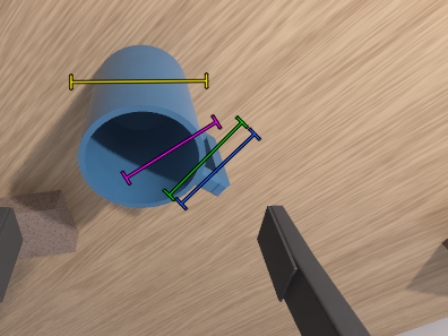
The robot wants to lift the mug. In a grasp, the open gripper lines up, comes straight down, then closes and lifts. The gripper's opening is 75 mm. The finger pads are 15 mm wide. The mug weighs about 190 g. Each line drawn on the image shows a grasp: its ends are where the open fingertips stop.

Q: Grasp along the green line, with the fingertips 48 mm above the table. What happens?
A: It's held firmly, and lifts cleanly.
